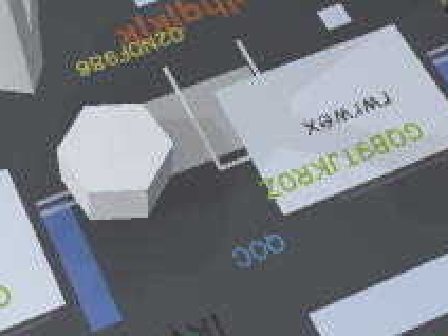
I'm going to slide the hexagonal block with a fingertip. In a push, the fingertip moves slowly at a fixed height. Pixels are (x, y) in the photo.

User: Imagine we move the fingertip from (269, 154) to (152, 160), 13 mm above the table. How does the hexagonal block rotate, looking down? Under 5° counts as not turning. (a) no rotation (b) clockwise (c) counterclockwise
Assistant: a

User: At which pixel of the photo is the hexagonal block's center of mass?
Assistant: (116, 161)
